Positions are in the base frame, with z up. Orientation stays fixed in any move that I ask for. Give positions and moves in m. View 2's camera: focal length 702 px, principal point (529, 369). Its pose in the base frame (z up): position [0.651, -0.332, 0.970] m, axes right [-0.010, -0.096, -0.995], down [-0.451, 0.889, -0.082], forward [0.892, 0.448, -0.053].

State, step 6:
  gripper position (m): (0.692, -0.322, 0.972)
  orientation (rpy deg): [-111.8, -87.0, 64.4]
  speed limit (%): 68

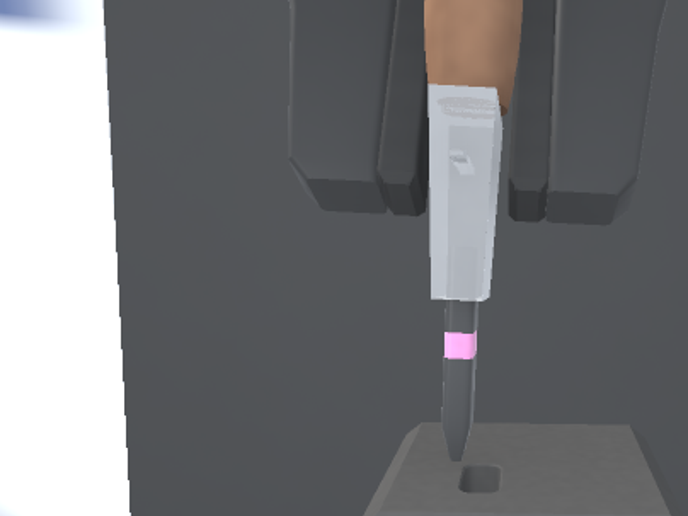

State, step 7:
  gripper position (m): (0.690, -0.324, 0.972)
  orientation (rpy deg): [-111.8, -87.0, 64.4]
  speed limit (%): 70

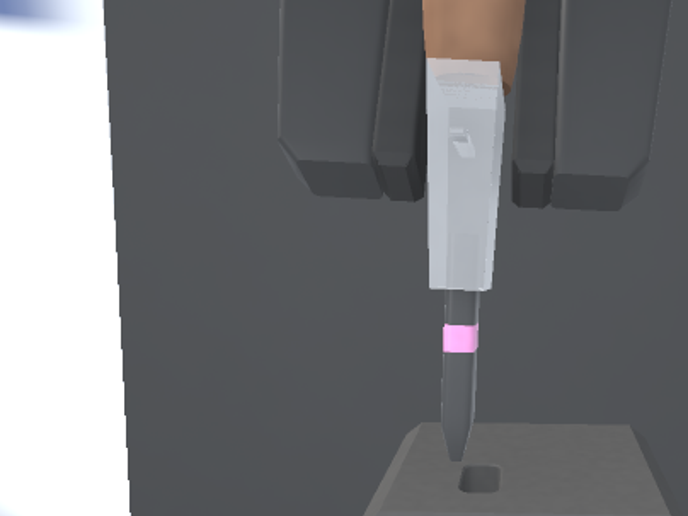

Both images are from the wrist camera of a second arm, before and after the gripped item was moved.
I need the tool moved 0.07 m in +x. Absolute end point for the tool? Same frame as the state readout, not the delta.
(0.760, -0.324, 0.972)

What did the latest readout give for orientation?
[-111.8, -87.0, 64.4]

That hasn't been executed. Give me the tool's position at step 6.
(0.692, -0.322, 0.972)
